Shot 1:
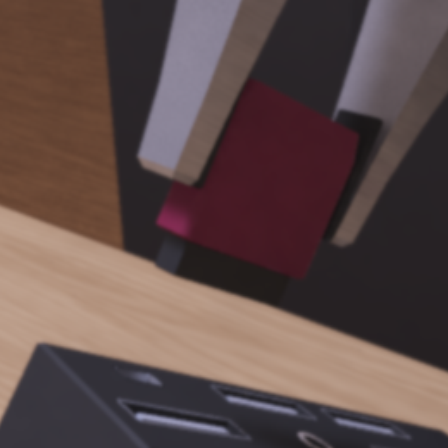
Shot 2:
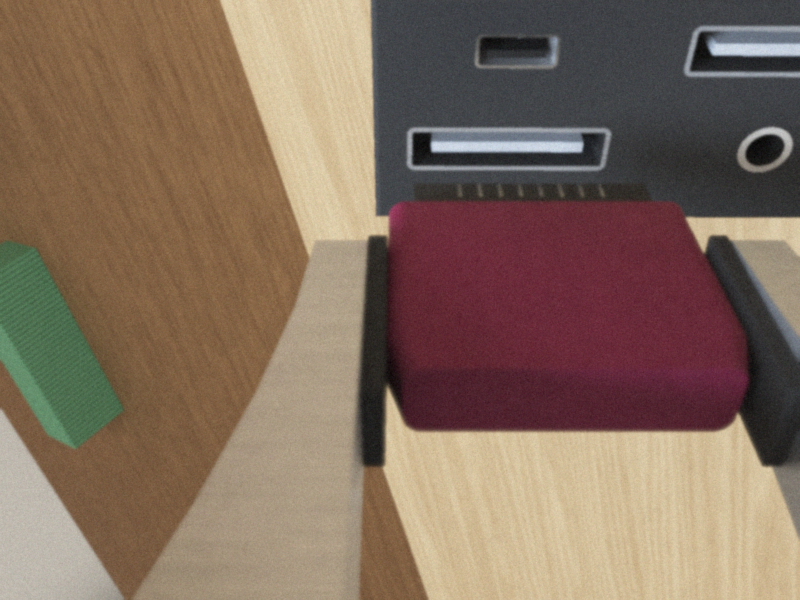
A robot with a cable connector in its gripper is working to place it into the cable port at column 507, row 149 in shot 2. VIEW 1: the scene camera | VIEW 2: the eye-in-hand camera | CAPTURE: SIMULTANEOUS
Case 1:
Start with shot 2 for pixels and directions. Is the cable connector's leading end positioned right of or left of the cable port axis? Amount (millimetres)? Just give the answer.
right, 1.6 mm
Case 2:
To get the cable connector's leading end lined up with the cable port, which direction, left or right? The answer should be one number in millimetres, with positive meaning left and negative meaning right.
1.6
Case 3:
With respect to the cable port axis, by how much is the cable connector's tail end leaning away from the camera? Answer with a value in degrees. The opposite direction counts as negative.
-5.8
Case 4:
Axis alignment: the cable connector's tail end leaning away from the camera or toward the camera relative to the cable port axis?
toward
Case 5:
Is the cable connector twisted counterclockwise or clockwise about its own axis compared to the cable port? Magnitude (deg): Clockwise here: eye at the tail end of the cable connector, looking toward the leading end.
0.0 degrees
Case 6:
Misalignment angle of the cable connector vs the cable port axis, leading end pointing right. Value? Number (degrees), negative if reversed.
-1.7
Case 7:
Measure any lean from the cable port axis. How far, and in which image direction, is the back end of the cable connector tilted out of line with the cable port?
1.7° to the right
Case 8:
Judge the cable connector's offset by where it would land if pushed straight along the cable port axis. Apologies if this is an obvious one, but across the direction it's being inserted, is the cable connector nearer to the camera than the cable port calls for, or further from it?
nearer
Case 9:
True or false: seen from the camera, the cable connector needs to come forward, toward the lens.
False
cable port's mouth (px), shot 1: (186, 420)
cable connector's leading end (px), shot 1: (217, 288)
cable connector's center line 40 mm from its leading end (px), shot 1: (292, 110)
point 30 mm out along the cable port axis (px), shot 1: (251, 295)
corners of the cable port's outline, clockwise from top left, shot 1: (119, 400), (228, 421), (249, 438), (138, 419)
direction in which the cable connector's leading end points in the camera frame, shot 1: [-0.37, 0.92, 0.12]
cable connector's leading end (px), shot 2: (526, 202)
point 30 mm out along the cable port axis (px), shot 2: (524, 261)
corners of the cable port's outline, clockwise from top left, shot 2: (412, 131), (606, 132), (600, 166), (411, 165)
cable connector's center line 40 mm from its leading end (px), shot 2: (570, 393)
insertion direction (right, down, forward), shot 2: [0.01, -0.68, 0.73]
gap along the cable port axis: 27.3 mm
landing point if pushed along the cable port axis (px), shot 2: (509, 104)
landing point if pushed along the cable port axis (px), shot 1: (161, 398)
